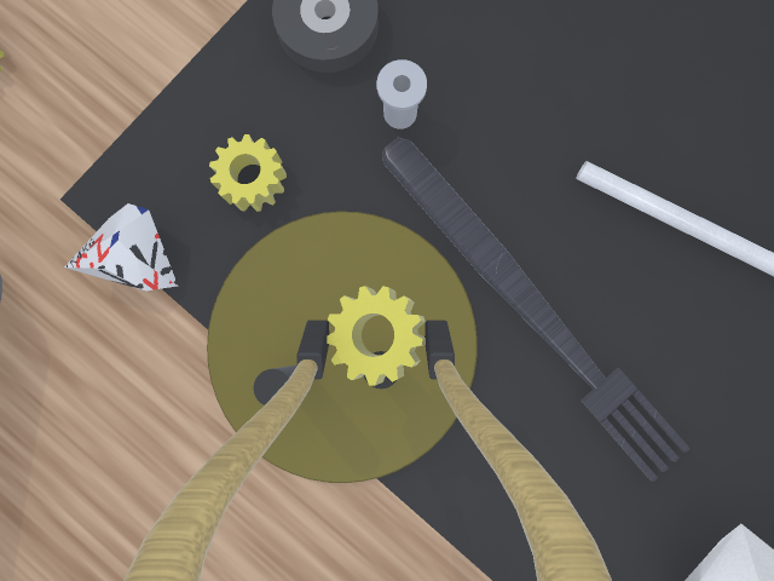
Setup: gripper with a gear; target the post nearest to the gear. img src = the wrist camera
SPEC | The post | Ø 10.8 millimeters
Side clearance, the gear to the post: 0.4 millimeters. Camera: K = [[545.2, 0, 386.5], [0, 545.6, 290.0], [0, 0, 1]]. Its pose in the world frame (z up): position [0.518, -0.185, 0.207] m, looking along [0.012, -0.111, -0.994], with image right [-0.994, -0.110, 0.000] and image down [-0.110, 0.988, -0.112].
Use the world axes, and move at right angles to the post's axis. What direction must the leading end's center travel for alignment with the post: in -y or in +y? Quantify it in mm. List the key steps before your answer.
Move right ≈ 0.0 mm, along [-0.99, -0.11, 0.00]
Move down in the image ≈ 10.0 mm, along [-0.11, 0.99, 0.00]
y: 0.0 × -0.11 + 10.0 × 0.99 = 9.9 mm
Answer: 9.9 mm +y

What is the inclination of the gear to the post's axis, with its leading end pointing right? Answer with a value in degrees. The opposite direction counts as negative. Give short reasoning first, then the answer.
Leading end at (381, 335)
10 mm back along its center line: (374, 335)
If it were straight, that would be at (380, 334)
The difference has a component of 6.7 px left
At about 3.72 px/mm, that's 6.7 / 3.72 = 1.8 mm
Its back end leans asin(1.8 / 10) = 10° that way, so its leading end points right
Answer: 10

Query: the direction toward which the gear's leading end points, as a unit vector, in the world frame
[-0.18, -0.05, -0.98]

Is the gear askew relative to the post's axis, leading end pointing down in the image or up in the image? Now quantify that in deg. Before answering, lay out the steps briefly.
Leading end at (381, 335)
10 mm back along its center line: (374, 335)
If it were straight, that would be at (380, 334)
The difference has a component of 1.0 px down in the image
At about 3.73 px/mm, that's 1.0 / 3.73 = 0.3 mm
Its back end leans asin(0.3 / 10) = 2° that way, so its leading end points up in the image
Answer: 2° up

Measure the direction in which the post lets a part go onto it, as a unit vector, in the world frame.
[0.00, 0.00, -1.00]

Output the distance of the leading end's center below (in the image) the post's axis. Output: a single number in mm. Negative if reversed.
-10.0

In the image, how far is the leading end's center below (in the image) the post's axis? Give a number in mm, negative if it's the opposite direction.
-10.0

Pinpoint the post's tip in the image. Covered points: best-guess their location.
(381, 369)

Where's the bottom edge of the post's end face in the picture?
(381, 388)

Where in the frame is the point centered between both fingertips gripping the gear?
(377, 331)

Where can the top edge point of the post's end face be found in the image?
(381, 351)

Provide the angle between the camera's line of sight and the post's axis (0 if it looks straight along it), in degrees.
2

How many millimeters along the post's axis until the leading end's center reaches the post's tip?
Can't tell exactly when looking along the axis: roughly 0 to 5 mm. A look from the side would help.

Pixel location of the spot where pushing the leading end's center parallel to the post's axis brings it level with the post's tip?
(381, 335)

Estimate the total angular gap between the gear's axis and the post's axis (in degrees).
10
